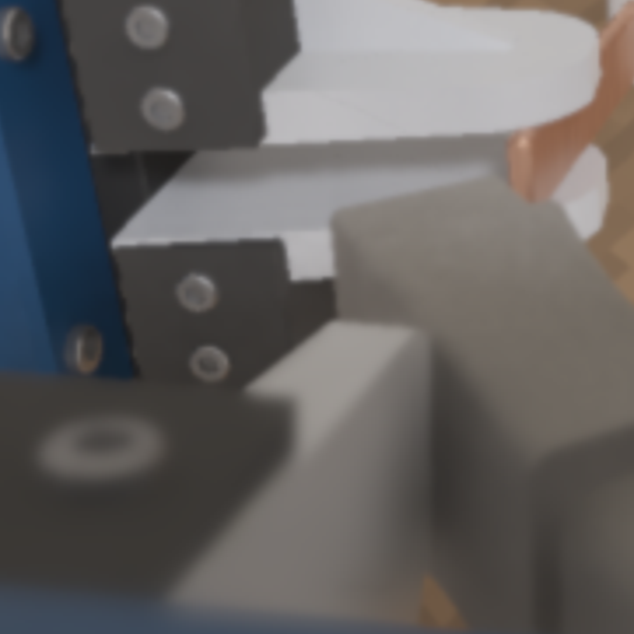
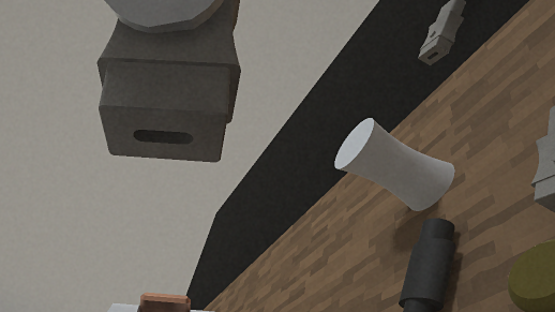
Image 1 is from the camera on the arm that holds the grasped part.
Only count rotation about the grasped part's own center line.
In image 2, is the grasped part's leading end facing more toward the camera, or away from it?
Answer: toward
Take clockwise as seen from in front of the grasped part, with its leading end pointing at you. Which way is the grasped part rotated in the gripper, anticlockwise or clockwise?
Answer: clockwise
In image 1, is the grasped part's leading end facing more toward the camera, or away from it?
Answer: away
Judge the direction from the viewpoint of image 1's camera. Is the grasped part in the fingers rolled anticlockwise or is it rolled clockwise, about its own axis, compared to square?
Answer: anticlockwise
